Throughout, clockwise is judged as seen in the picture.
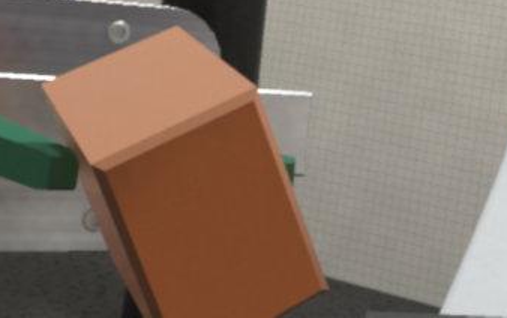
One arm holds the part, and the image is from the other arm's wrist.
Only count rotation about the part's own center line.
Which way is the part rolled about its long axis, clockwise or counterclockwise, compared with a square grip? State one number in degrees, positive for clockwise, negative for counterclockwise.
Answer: -29
